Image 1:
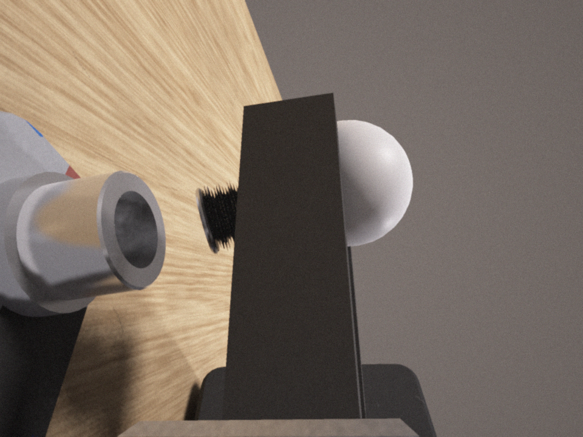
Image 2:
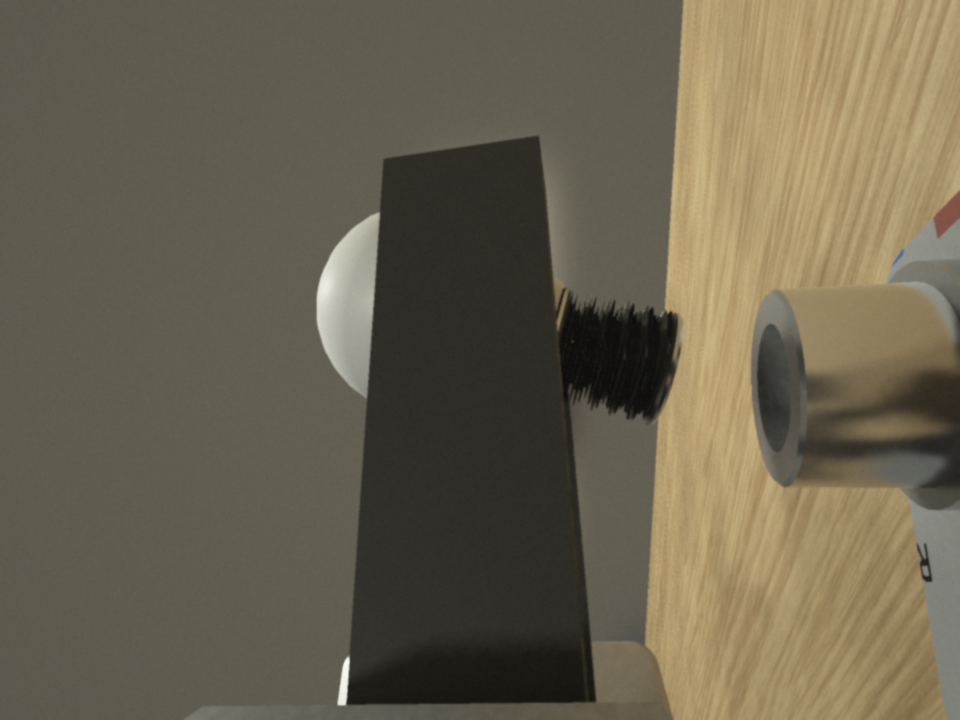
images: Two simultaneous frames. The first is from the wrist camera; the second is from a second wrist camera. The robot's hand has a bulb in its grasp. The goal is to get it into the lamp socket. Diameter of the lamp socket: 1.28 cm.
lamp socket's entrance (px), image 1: (138, 229)
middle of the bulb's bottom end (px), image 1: (204, 221)
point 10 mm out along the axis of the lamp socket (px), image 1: (195, 219)
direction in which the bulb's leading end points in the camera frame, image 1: [-0.96, 0.26, -0.14]
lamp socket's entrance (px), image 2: (772, 387)
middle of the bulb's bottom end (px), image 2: (666, 369)
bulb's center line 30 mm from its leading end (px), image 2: (384, 300)
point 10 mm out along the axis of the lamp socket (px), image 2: (668, 389)
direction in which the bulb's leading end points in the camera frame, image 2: [0.96, 0.24, -0.13]
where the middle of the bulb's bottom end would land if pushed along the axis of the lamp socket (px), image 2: (776, 366)
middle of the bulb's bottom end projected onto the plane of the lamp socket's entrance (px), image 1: (147, 231)
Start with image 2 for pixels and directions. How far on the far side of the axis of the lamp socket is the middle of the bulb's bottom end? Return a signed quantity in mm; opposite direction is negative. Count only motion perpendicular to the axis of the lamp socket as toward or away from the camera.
-2
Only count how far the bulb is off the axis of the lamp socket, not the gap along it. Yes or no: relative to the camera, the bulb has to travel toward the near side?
No
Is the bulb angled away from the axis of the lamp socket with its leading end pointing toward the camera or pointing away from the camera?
away
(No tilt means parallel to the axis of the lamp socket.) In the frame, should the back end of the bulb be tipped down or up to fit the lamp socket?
down
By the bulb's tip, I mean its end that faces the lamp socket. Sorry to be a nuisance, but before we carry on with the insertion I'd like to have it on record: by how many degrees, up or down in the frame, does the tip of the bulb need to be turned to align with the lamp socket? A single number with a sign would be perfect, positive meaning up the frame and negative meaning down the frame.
+16°
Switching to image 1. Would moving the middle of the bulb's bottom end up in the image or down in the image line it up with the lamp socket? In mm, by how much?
up, 1 mm
